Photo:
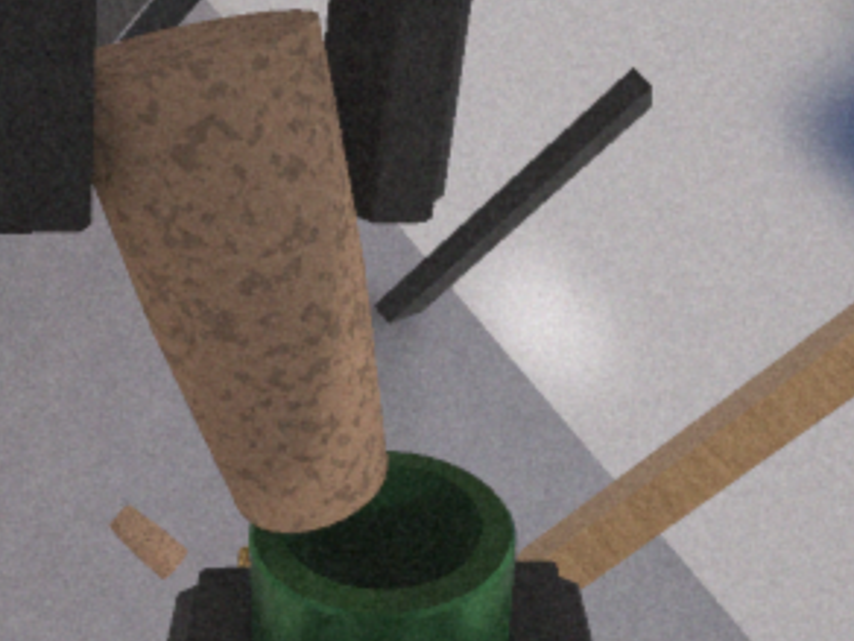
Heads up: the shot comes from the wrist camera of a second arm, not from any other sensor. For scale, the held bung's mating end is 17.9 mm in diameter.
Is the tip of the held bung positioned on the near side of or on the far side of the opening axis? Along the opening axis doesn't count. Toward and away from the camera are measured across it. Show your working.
Leading end at (311, 474), opening at (382, 519)
Gap along the axis ≈ 2.8 mm
Pushed straight in, it lands at (311, 500)
Its miss has a component of 20.9 px to the far side
Scale that way ≈ 6.58 px/mm
Offset = 20.9 / 6.58 = 3.2 mm
Final answer: far side
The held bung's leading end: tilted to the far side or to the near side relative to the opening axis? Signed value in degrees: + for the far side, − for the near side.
7
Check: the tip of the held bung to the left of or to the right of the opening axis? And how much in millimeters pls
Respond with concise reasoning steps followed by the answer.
Leading end at (311, 474), opening at (382, 519)
Gap along the axis ≈ 2.8 mm
Pushed straight in, it lands at (311, 500)
Its miss has a component of 71.1 px left
Scale that way ≈ 10.84 px/mm
Offset = 71.1 / 10.84 = 6.6 mm
Final answer: left, 6.6 mm
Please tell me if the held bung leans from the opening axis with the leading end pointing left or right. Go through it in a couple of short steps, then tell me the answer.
Leading end at (311, 474)
30 mm back along its center line: (224, 170)
If it were straight, that would be at (304, 152)
The difference has a component of 76.5 px left
At about 12.93 px/mm, that's 76.5 / 12.93 = 5.9 mm
Its back end leans asin(5.9 / 30) = 11° that way, so its leading end points right
Final answer: right
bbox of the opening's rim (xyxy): [282, 464, 482, 589]
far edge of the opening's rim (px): (378, 464)
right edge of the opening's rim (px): (481, 517)
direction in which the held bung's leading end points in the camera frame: [0.17, 0.88, 0.45]
